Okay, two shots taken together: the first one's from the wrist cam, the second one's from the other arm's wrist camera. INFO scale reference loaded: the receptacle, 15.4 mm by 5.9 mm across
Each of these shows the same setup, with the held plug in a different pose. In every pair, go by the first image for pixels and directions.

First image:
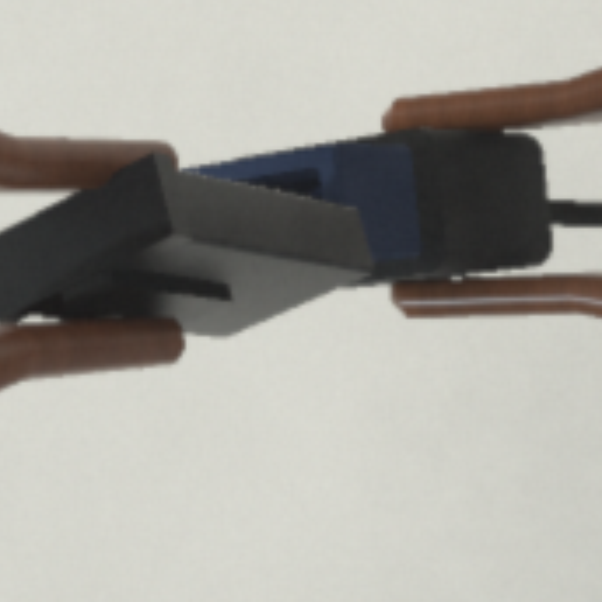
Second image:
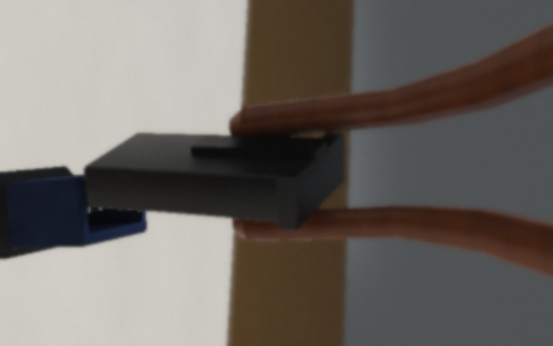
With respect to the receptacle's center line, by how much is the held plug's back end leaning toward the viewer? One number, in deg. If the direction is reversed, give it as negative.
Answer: -1
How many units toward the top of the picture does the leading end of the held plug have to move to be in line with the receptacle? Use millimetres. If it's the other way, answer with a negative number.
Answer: 4.9
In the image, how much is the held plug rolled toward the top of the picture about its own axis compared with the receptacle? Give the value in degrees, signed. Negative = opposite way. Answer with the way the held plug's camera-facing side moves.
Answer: 15
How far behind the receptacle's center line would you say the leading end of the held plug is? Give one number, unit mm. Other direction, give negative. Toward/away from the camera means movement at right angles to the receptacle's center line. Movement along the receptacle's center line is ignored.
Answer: -6.4
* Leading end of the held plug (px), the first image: (289, 274)

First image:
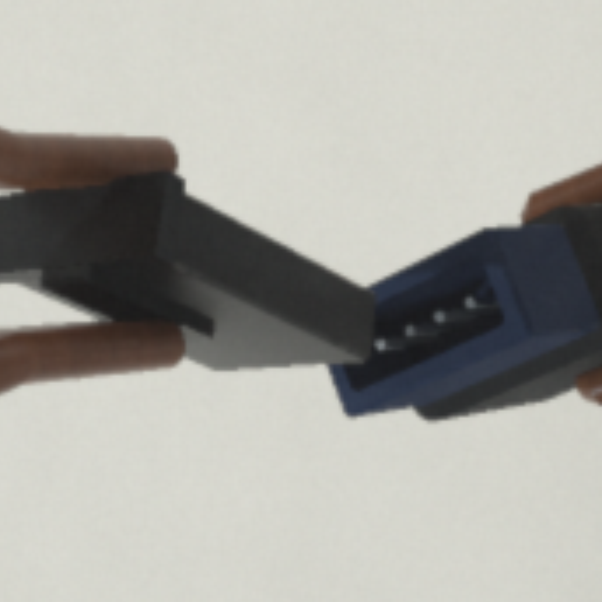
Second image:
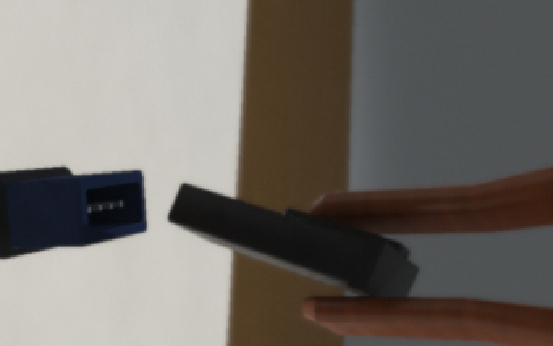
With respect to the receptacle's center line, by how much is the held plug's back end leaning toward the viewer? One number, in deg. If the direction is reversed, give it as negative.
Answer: 0
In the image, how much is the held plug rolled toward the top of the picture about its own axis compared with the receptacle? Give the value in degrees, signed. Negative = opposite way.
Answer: -18
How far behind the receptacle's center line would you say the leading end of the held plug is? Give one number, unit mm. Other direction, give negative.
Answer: 4.9
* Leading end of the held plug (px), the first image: (294, 333)

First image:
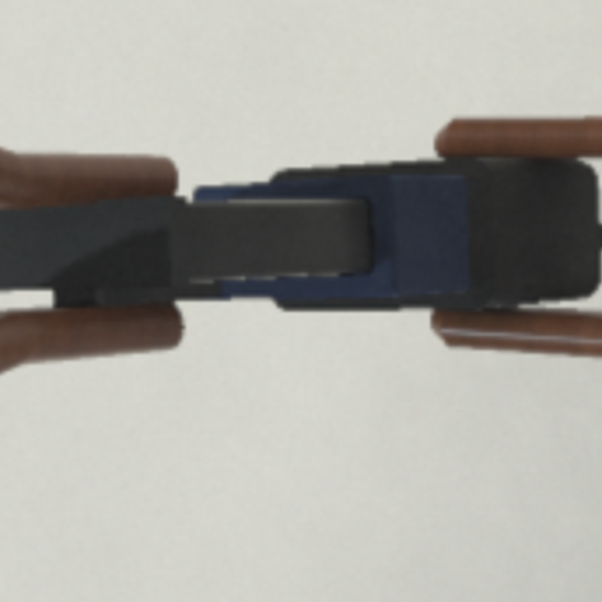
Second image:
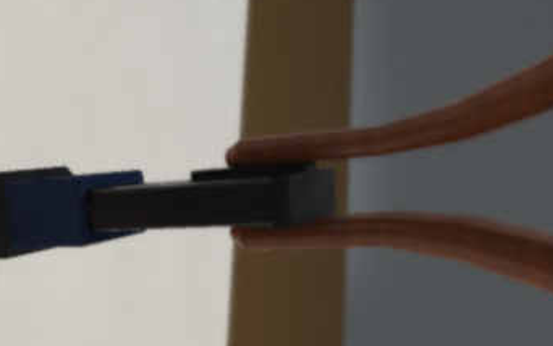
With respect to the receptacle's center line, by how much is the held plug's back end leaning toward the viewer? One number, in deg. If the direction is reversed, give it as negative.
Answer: 0
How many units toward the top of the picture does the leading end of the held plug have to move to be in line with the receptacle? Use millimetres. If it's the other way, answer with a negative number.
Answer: 0.0
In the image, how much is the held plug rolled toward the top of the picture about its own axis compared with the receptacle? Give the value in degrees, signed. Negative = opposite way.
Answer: 0
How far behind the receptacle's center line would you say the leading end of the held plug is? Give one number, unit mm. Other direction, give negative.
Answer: 0.0
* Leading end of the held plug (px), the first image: (287, 239)

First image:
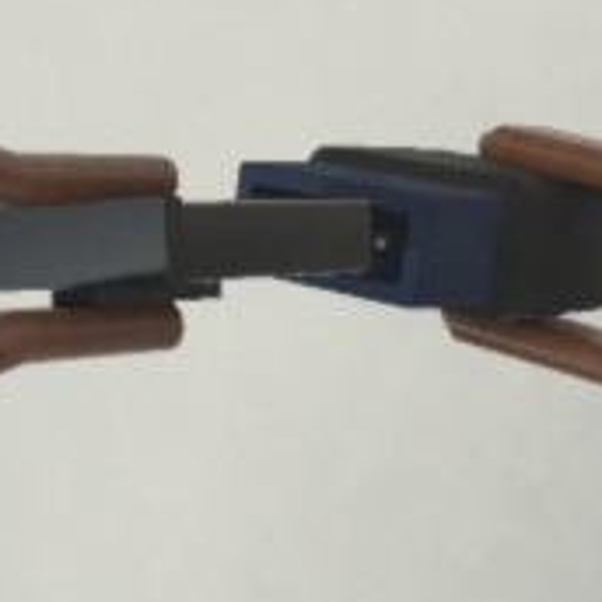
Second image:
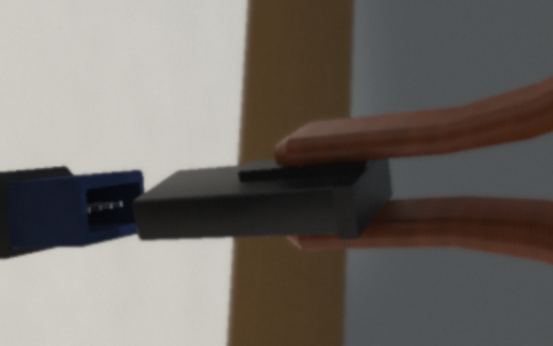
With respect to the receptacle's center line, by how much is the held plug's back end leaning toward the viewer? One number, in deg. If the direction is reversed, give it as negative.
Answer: -1
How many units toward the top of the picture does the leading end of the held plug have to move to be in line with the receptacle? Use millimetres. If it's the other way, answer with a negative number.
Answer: 0.4
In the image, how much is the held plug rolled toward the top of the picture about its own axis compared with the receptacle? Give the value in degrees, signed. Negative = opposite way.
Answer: 12
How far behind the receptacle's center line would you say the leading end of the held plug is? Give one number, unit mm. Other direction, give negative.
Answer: -1.6
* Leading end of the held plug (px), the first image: (290, 238)

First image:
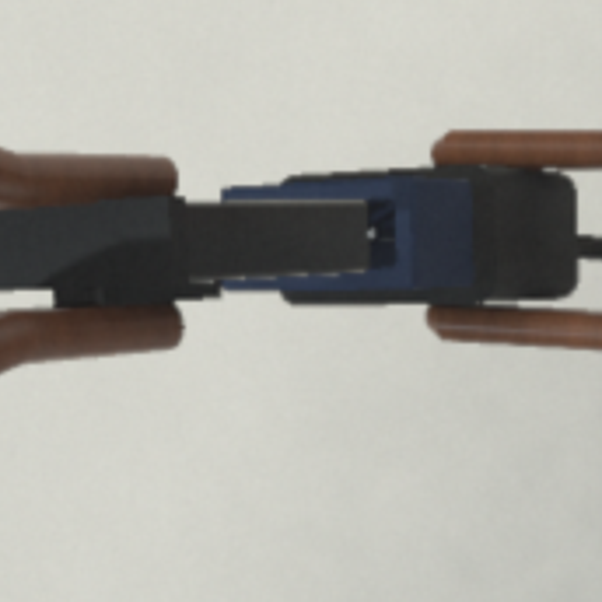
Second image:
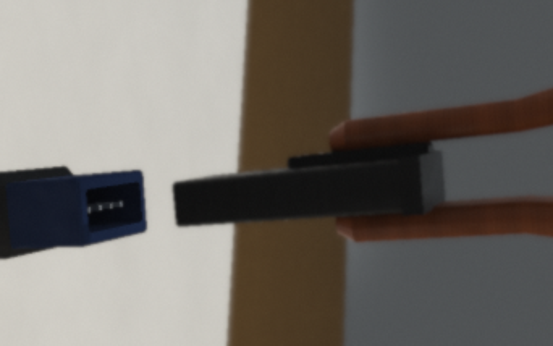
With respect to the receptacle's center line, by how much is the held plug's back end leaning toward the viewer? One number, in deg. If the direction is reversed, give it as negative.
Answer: -5
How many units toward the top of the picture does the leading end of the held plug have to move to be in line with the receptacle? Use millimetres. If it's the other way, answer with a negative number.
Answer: 0.3
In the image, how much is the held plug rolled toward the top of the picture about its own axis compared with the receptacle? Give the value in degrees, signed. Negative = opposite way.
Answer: 0
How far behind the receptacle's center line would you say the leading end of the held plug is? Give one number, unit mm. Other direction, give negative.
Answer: -5.1
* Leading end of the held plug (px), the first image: (287, 239)

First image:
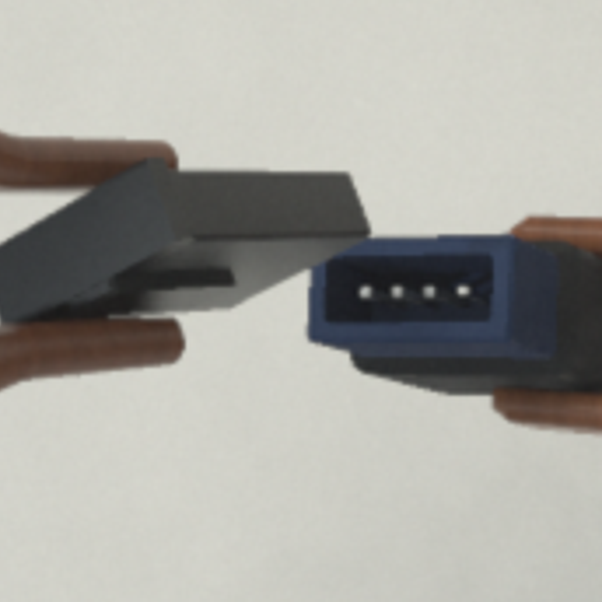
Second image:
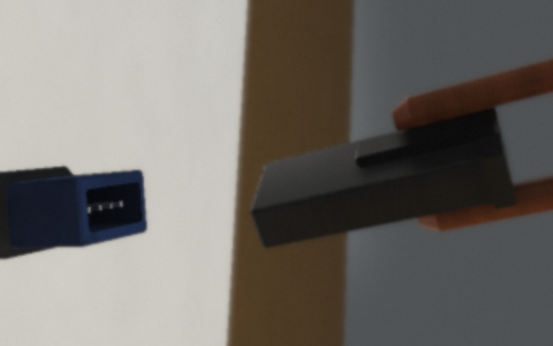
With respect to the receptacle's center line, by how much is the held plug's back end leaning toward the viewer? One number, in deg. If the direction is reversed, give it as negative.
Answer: -4
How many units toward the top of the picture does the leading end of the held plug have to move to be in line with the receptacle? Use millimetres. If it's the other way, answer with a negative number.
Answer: -0.3
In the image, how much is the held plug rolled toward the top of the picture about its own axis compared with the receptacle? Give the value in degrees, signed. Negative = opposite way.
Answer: 22
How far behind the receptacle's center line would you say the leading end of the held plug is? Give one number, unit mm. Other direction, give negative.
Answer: 2.1
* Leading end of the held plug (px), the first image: (287, 242)
